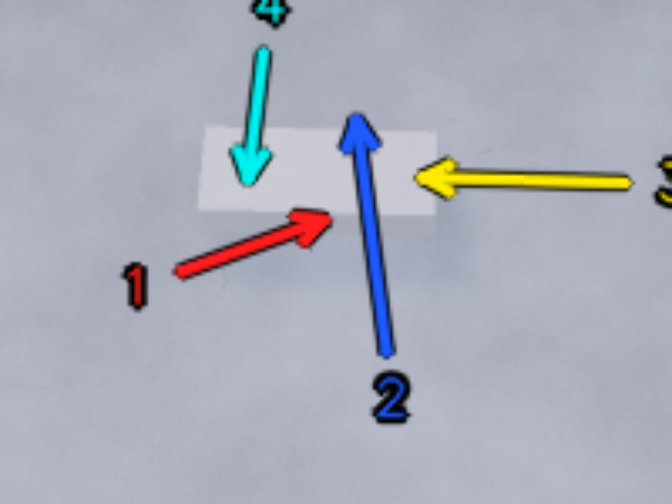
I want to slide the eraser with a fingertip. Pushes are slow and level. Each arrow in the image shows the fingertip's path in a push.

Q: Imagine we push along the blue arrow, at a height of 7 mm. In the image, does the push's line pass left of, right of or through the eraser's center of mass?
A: Right of it

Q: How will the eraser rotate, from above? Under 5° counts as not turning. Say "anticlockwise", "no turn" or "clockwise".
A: anticlockwise
